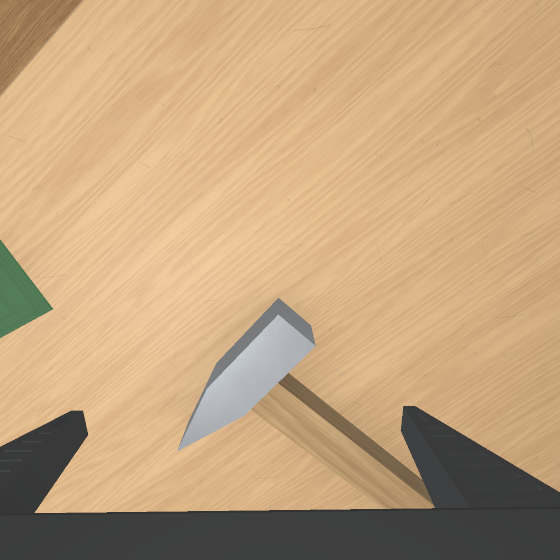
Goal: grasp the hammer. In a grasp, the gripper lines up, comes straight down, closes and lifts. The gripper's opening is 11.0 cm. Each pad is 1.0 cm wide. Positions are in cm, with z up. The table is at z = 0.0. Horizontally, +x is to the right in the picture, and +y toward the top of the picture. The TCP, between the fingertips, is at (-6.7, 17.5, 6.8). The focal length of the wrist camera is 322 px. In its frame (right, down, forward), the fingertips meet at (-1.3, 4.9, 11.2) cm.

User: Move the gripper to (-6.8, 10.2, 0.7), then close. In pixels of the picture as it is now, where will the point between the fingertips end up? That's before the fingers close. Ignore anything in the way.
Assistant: (257, 453)

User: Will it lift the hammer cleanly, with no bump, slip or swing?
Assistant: No
